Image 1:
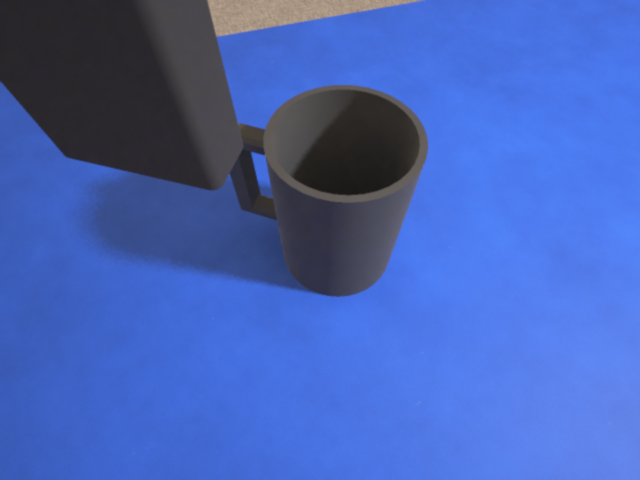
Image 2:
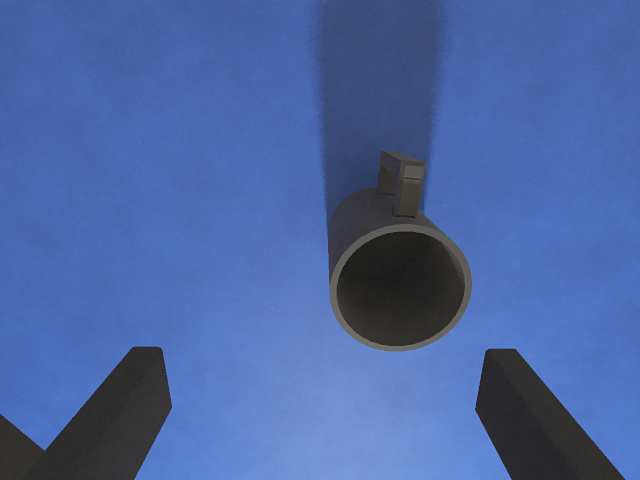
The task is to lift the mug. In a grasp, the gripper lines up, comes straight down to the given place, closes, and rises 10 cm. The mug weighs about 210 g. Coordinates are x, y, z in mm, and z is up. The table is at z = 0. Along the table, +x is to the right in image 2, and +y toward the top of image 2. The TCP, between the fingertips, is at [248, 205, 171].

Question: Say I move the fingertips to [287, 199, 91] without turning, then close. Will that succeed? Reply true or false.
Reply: true
